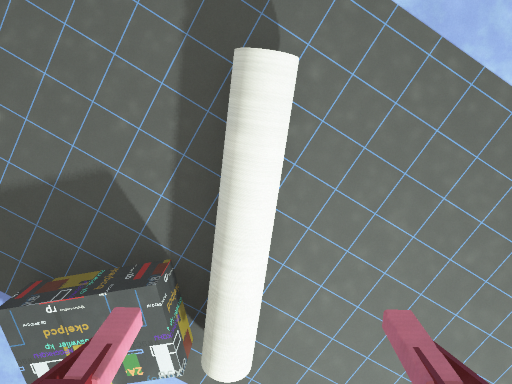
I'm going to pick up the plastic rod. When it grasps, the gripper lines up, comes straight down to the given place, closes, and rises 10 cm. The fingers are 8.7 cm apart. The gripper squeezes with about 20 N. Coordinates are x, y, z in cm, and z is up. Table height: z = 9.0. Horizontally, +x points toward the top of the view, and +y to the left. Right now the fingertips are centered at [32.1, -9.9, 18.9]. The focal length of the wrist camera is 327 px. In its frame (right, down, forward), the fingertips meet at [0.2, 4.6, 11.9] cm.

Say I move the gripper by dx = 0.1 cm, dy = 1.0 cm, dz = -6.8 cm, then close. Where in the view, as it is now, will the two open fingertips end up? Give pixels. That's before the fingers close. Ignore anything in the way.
[166, 239] and [321, 240]

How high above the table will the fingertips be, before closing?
3.1 cm

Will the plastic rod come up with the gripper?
No.

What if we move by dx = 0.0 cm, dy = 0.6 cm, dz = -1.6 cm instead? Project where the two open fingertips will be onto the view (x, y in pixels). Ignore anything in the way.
[141, 292] and [354, 294]
